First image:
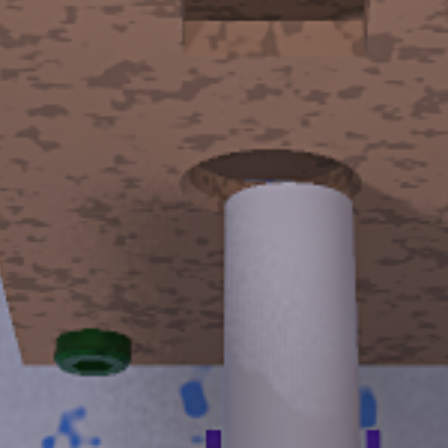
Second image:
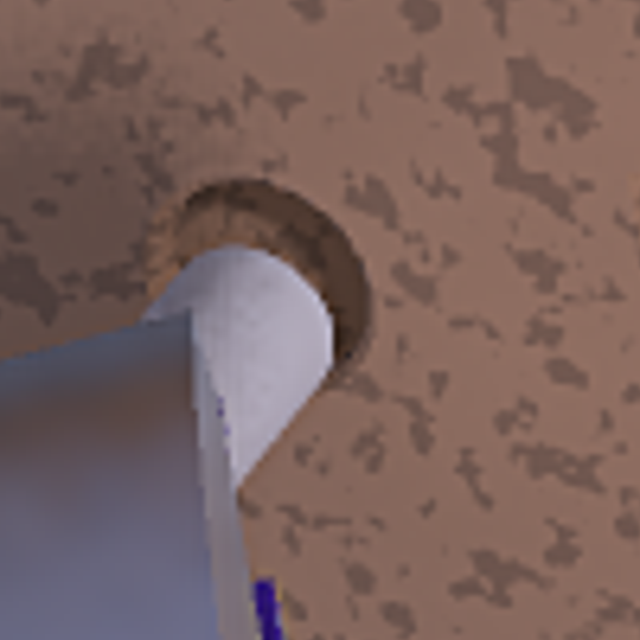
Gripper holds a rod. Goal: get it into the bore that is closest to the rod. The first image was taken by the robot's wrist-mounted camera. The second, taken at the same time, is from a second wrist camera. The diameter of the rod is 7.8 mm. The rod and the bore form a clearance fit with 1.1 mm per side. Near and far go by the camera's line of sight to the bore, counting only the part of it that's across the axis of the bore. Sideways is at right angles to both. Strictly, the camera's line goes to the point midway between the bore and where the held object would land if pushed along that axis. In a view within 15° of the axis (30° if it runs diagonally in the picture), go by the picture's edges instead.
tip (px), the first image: [288, 207]
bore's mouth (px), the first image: [270, 185]
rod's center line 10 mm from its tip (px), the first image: [290, 383]
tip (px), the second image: [252, 325]
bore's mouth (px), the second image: [258, 288]
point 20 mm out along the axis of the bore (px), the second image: [53, 531]
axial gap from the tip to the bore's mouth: 1 mm
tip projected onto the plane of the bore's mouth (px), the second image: [265, 310]
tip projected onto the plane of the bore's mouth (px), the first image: [288, 184]

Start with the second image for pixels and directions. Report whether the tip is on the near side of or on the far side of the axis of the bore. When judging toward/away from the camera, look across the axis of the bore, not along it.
far side
